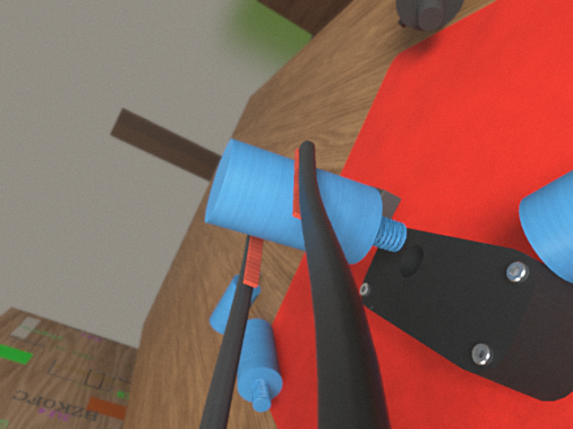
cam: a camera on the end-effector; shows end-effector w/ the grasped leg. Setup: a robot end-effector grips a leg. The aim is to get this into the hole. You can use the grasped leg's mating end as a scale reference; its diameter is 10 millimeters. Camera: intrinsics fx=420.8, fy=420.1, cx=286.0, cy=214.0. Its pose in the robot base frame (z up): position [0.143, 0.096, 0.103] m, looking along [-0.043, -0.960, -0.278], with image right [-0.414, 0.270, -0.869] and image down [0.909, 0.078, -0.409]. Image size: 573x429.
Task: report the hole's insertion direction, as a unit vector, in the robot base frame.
[0.00, 0.00, -1.00]
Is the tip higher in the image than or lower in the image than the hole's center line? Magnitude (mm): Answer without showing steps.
Higher, 5.0 mm
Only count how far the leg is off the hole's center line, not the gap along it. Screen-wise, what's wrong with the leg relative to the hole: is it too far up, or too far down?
It's too far up on the screen.
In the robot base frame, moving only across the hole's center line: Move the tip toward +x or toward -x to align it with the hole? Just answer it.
+x
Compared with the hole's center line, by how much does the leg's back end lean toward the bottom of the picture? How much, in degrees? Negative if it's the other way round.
8
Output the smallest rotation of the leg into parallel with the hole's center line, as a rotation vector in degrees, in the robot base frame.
[0, -8, 0]
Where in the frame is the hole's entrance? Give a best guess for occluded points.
(411, 261)
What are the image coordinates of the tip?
(398, 237)
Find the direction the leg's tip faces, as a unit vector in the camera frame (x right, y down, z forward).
[0.92, 0.28, 0.28]
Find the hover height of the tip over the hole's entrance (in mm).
8.4 mm
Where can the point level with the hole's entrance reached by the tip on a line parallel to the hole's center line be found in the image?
(418, 247)
